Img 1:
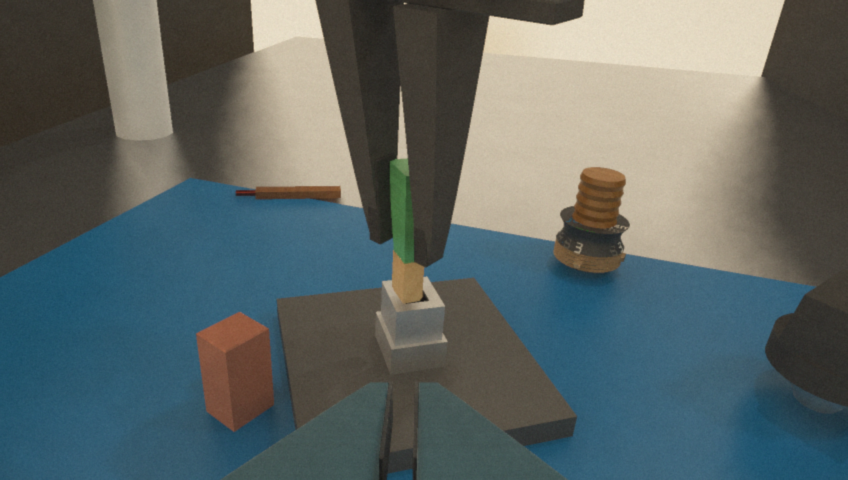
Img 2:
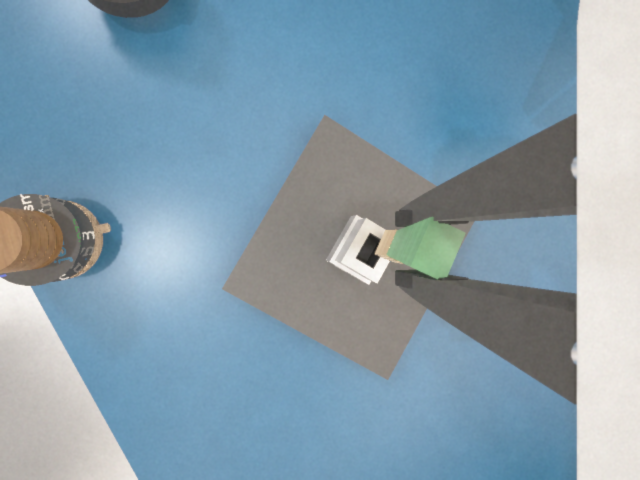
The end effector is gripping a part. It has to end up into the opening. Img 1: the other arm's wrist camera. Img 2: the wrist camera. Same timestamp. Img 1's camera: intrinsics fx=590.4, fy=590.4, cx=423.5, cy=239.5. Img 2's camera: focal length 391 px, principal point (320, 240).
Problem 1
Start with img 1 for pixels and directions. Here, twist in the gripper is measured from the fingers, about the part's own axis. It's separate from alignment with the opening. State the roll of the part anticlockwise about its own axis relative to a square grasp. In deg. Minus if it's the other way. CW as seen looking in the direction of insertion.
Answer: -24

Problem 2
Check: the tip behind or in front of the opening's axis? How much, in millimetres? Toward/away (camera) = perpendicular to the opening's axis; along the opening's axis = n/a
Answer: 7 mm in front

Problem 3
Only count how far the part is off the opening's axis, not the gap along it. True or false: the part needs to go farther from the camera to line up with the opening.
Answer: True

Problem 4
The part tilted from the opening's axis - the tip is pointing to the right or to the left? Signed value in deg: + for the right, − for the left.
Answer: 0
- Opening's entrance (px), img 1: (412, 293)
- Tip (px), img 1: (406, 295)
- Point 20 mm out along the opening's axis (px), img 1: (415, 254)
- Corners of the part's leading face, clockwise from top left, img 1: (394, 291), (409, 288), (419, 300), (403, 303)
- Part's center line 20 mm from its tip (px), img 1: (408, 255)
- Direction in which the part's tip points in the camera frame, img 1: [-0.06, 0.90, 0.44]
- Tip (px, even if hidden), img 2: (386, 245)
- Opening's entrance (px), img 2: (371, 250)
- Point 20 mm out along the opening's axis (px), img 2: (383, 252)
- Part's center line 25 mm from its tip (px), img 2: (403, 247)
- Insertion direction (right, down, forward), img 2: [-0.15, 0.00, 0.99]
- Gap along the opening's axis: 3 mm
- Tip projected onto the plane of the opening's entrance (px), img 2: (384, 245)
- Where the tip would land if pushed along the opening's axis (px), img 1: (406, 301)
